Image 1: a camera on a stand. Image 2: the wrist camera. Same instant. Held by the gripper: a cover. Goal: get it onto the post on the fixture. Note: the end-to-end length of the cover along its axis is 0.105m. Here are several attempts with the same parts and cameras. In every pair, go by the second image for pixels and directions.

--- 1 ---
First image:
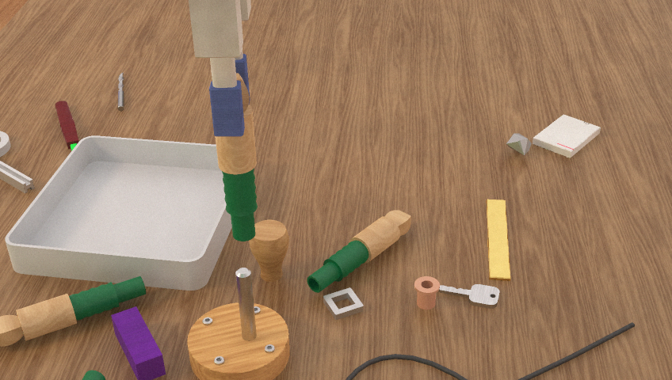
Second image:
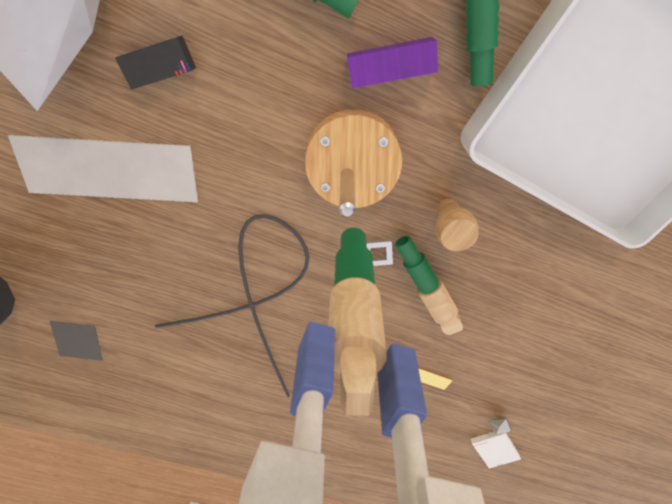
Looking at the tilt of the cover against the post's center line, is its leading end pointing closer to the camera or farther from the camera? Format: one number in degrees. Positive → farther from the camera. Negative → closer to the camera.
0
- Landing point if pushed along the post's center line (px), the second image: (352, 216)
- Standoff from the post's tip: 25 mm

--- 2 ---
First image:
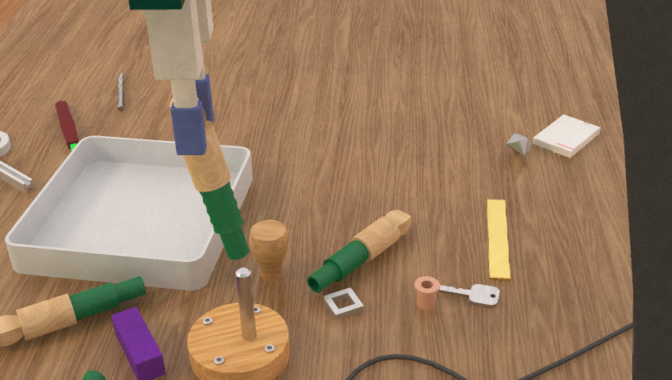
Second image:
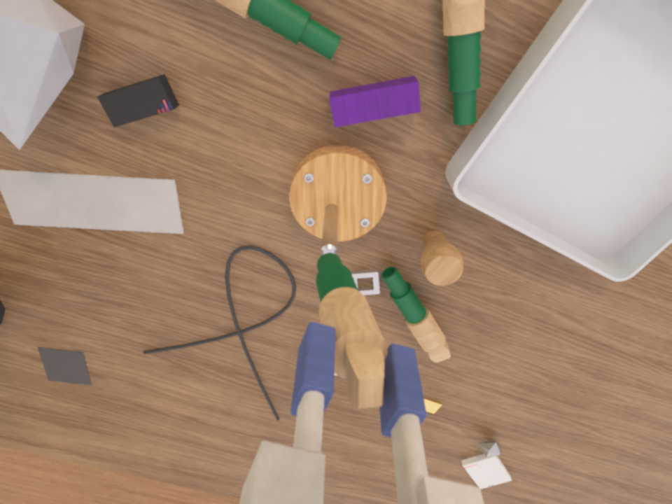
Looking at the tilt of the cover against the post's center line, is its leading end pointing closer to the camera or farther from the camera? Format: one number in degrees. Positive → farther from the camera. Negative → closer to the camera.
11
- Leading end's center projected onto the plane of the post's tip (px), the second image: (329, 250)
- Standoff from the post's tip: 13 mm

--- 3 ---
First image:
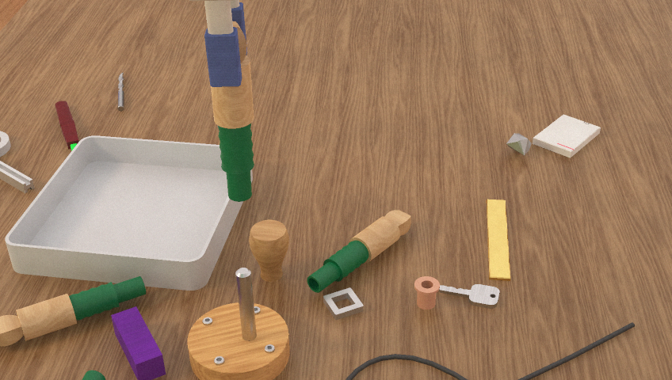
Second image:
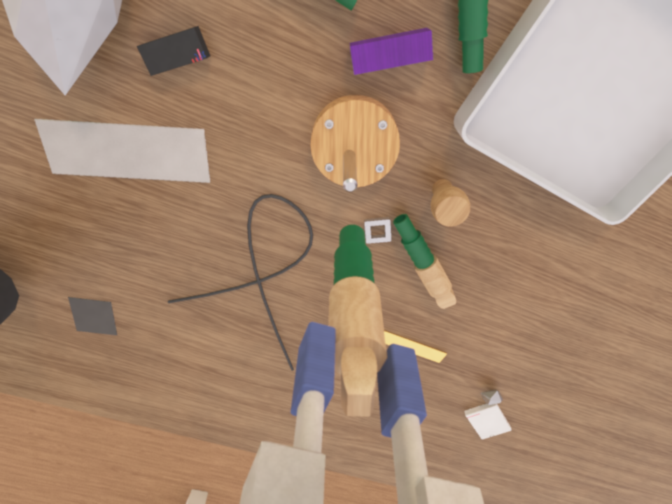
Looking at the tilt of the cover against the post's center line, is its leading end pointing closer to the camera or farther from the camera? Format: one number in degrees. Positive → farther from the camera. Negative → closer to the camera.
-1
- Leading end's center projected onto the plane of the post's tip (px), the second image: (350, 190)
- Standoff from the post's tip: 55 mm
